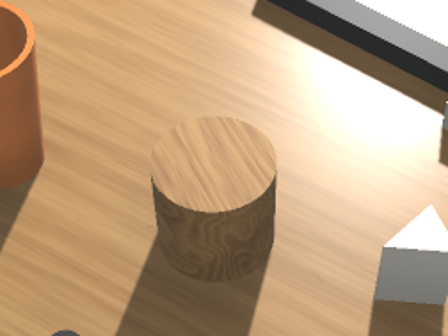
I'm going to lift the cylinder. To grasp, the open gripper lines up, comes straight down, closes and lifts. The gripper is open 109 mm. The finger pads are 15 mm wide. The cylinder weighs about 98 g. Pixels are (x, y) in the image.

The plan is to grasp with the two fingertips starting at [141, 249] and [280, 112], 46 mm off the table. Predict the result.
It's held firmly, and lifts cleanly.
